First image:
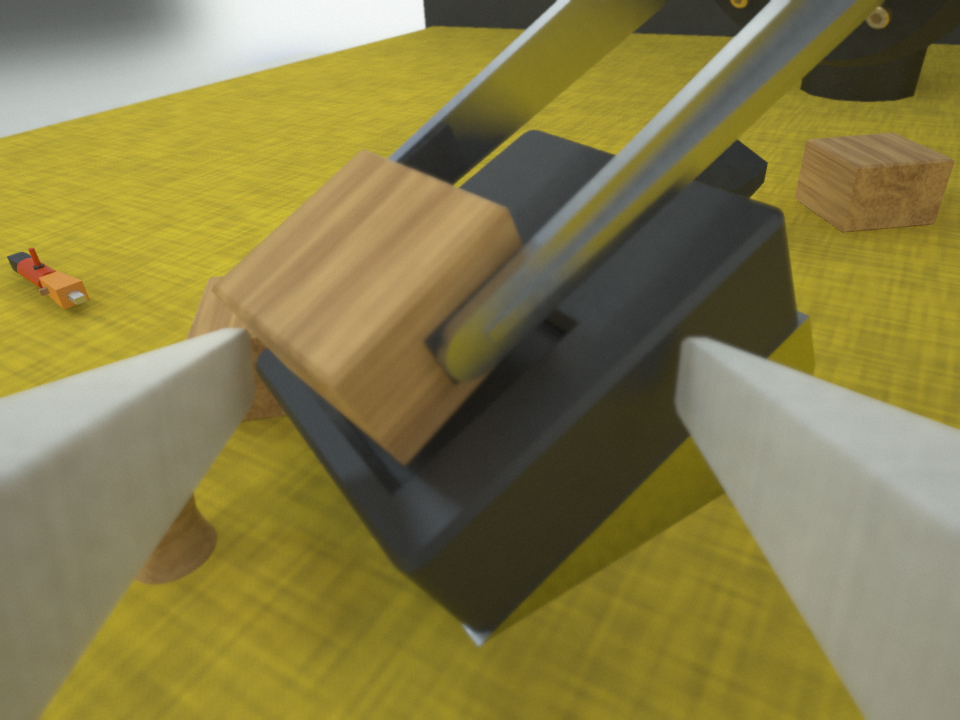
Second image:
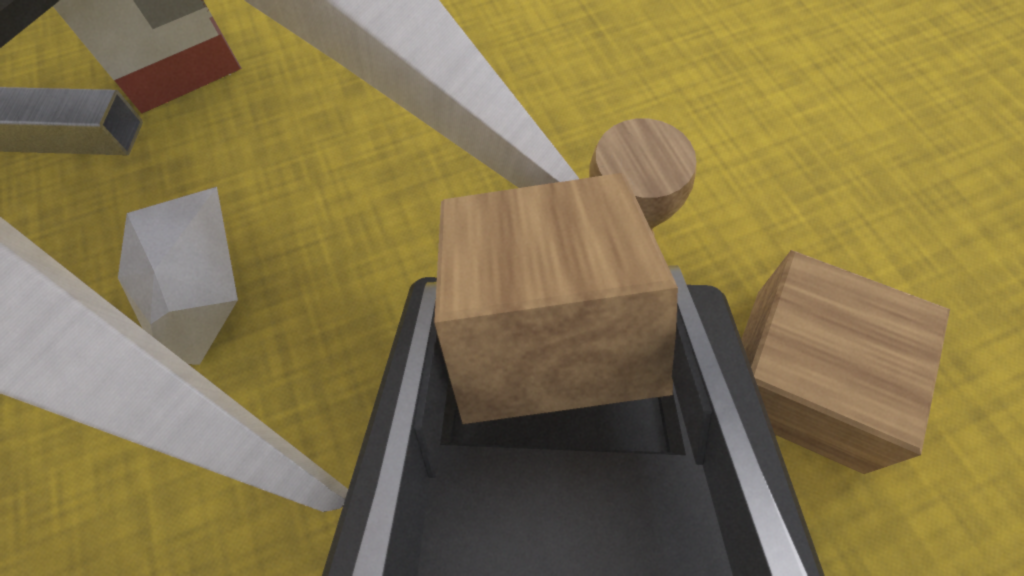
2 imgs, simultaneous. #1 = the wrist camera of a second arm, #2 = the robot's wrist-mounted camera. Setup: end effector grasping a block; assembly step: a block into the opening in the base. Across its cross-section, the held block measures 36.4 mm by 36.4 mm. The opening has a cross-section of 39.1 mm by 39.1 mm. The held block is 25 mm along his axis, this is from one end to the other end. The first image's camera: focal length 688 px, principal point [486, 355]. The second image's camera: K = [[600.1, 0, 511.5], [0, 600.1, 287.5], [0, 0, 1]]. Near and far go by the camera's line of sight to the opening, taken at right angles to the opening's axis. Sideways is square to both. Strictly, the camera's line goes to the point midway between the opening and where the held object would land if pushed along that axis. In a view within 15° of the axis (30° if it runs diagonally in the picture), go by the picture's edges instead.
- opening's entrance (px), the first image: [425, 351]
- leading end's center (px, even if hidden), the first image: [413, 341]
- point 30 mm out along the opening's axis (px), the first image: [339, 235]
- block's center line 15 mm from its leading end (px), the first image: [377, 290]
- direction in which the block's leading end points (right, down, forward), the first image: [0.32, 0.56, 0.76]
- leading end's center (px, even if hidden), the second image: [554, 341]
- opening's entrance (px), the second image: [559, 360]
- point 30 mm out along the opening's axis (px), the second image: [566, 235]
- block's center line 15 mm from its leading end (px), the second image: [547, 281]
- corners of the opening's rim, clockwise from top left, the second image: [472, 296], [645, 301], [672, 445], [448, 436]
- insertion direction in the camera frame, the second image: [0.01, 0.78, 0.62]
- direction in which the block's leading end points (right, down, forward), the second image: [0.13, 0.78, 0.61]
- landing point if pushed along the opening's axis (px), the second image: [553, 357]
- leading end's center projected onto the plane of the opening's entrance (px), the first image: [425, 357]
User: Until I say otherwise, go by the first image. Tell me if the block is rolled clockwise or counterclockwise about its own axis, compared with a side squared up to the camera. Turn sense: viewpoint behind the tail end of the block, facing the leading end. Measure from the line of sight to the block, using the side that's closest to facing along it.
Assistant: counterclockwise
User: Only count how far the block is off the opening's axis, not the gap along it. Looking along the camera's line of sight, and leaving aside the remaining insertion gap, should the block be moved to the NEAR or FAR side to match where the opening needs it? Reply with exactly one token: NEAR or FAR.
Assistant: FAR
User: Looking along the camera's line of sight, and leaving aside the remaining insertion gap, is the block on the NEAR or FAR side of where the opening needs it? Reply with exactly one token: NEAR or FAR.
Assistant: NEAR
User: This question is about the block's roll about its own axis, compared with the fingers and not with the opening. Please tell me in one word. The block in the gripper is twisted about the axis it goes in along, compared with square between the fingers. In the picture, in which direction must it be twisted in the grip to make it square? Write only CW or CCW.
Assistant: CW
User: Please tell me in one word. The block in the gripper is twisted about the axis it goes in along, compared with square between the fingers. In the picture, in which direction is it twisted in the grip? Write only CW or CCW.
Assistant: CCW
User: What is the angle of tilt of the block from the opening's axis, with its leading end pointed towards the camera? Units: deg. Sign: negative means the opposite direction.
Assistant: -7
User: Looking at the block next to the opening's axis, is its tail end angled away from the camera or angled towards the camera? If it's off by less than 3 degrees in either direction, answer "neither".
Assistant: towards
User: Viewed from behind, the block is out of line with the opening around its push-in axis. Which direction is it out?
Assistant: Counterclockwise
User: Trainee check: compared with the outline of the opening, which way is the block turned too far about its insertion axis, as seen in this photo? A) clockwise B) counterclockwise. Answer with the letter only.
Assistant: B
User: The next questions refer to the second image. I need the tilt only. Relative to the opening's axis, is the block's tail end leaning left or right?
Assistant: left
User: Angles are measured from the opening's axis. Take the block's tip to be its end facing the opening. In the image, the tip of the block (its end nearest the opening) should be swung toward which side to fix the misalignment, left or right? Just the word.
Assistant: left
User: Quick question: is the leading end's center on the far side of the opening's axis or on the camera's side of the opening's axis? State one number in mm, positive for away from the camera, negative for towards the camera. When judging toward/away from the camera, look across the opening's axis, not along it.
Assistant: +0.7
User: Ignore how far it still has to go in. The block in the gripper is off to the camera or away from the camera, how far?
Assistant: Away from the camera, 0.7 mm.
